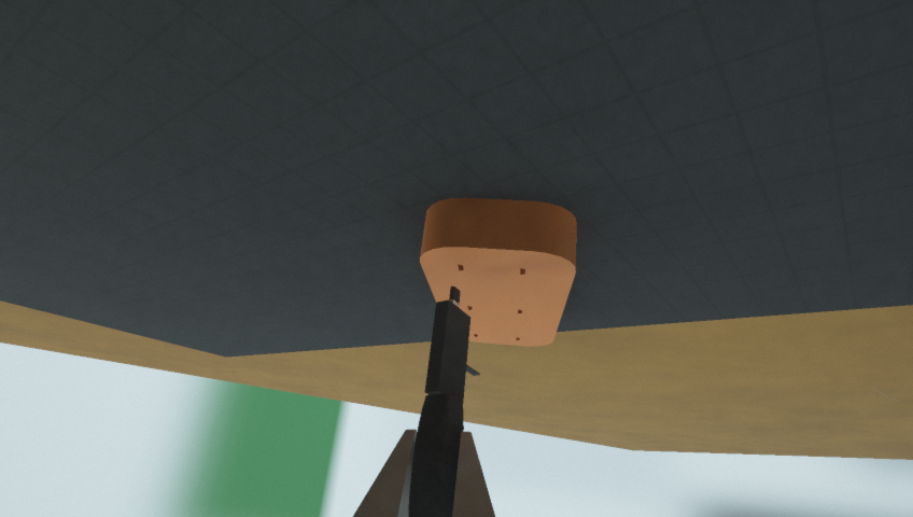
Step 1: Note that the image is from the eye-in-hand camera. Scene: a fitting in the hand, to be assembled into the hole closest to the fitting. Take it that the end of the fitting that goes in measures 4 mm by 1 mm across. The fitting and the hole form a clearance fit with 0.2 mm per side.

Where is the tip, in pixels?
(456, 289)
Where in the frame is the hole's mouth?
(460, 267)
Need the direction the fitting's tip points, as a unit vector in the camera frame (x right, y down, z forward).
[0.09, -0.84, 0.53]
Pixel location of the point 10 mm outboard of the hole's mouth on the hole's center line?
(456, 304)
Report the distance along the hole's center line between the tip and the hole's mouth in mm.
4.6 mm
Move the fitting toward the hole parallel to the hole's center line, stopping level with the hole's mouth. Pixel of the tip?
(458, 273)
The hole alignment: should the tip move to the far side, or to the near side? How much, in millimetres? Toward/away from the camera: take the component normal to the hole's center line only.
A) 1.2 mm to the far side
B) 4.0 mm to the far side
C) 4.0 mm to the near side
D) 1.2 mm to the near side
C
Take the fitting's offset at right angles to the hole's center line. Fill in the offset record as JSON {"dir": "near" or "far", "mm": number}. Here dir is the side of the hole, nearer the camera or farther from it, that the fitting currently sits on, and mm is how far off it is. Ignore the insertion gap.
{"dir": "far", "mm": 4.0}
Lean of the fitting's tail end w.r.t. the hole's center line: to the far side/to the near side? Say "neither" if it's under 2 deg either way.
near side
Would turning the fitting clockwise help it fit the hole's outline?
Yes.
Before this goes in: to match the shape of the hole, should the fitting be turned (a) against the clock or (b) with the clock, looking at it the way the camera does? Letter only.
b
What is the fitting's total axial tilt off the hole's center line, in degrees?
9
